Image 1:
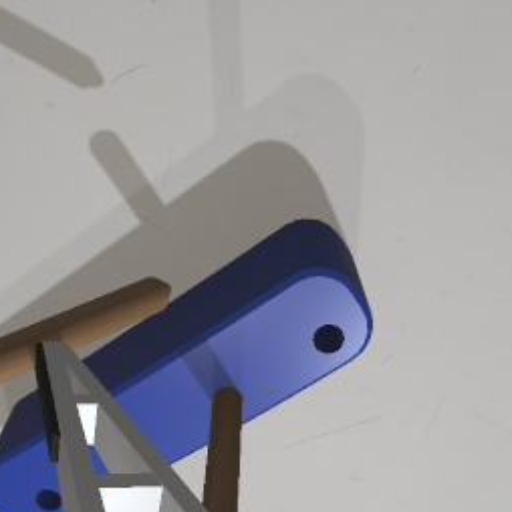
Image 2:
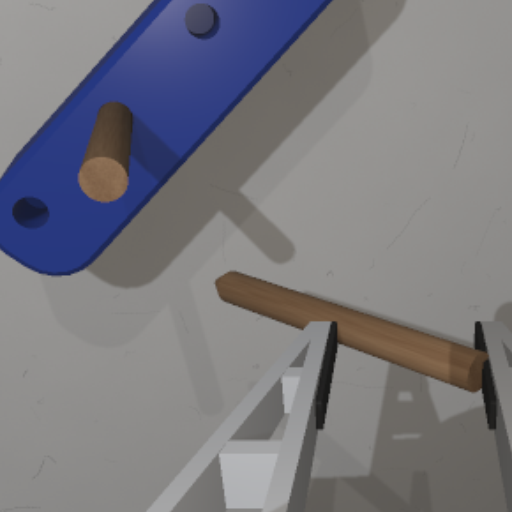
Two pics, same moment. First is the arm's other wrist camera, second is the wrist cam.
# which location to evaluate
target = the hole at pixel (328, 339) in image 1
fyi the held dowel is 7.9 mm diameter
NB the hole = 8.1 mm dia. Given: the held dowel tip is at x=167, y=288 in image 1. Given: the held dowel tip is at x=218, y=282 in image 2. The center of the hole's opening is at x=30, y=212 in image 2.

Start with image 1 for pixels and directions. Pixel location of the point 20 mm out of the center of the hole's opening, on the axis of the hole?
x=335, y=378
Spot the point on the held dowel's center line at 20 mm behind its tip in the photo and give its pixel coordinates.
x=107, y=314
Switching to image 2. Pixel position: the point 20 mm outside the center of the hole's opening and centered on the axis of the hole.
x=18, y=239
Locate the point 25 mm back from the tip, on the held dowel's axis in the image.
x=288, y=306
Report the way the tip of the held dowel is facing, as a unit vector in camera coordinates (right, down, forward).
[-0.79, -0.24, 0.57]
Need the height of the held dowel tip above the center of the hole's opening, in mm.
19.7
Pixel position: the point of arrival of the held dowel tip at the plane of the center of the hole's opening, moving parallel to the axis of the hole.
x=212, y=255
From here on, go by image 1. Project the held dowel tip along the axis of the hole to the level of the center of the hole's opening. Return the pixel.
x=174, y=256
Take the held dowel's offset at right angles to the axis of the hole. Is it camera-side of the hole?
Yes.
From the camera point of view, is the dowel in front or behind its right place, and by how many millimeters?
In front, 23.0 mm
